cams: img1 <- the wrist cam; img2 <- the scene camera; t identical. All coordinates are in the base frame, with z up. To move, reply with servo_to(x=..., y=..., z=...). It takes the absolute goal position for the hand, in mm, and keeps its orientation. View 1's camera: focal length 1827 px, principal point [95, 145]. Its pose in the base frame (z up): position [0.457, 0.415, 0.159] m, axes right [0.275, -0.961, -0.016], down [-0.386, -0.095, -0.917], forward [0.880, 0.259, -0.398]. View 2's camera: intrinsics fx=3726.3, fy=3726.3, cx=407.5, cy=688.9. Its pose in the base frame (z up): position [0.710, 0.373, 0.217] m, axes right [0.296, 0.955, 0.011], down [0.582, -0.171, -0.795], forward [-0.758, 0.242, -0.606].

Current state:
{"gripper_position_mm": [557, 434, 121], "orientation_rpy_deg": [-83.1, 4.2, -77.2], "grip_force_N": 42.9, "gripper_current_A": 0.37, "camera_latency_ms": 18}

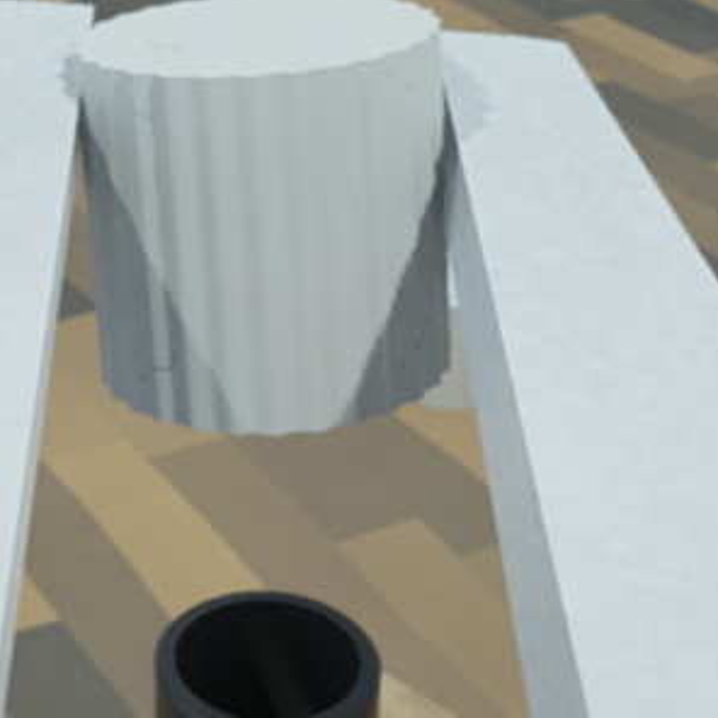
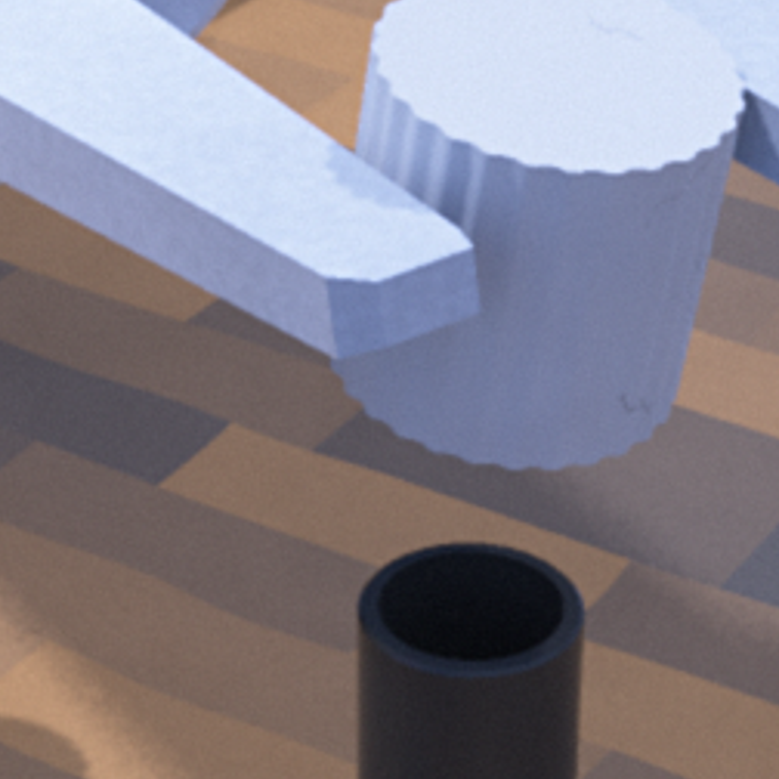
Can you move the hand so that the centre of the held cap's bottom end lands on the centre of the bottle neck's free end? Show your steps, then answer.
Now at [557, 434, 121]
Move by [-3, -1, -19]
x: 557 - 3 = 554
y: 434 - 1 = 433
z: 121 - 19 = 102
So: servo_to(x=554, y=433, z=102)
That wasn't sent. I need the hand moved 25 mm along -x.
servo_to(x=532, y=434, z=121)
